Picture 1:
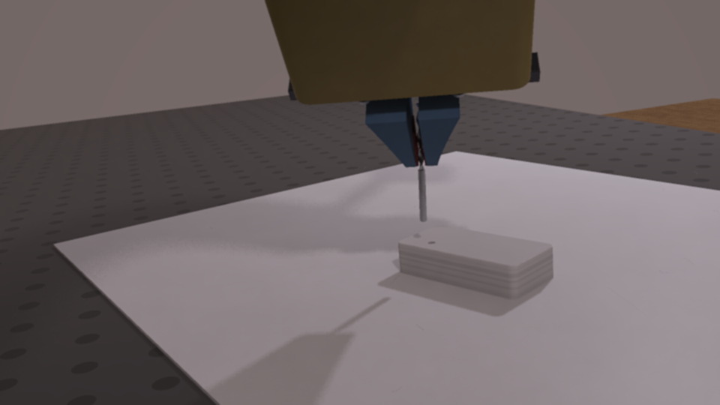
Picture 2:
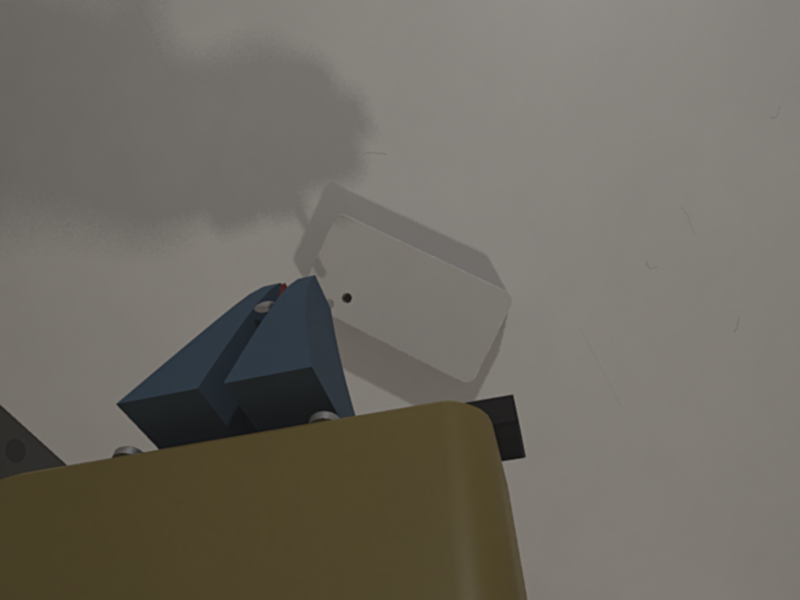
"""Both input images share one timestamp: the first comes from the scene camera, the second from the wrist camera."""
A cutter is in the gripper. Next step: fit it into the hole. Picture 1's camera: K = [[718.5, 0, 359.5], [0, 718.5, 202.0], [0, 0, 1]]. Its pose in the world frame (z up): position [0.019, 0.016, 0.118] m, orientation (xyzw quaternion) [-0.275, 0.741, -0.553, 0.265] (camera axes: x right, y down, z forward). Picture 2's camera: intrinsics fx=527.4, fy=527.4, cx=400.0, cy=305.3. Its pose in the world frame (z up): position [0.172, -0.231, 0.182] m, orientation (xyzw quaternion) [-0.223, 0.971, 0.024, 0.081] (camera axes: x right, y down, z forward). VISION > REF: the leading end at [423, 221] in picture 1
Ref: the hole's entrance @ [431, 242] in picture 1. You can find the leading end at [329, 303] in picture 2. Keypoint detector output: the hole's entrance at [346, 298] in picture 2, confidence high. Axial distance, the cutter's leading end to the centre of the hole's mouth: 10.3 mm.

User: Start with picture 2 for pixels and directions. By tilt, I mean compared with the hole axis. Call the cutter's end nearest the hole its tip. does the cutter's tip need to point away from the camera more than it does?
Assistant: no
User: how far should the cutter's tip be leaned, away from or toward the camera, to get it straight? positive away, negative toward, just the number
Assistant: -2°
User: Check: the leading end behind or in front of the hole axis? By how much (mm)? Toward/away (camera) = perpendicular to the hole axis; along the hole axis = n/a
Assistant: Behind, 2.5 mm
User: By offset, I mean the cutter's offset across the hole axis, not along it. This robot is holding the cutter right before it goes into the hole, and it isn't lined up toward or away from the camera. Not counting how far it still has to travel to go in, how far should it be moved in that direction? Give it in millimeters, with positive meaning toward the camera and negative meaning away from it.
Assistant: +2.5 mm
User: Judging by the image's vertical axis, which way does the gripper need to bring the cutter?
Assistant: Up
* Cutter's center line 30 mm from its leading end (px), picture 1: [420, 152]
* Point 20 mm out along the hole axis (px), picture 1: [428, 198]
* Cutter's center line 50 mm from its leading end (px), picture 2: [263, 309]
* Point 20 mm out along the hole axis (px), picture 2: [327, 297]
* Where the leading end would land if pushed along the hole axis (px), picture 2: [339, 303]
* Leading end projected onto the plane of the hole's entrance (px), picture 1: [425, 243]
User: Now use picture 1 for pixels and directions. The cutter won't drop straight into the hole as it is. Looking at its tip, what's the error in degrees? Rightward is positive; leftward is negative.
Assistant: -2°
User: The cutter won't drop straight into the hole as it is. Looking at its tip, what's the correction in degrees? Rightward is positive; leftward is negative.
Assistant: +2°
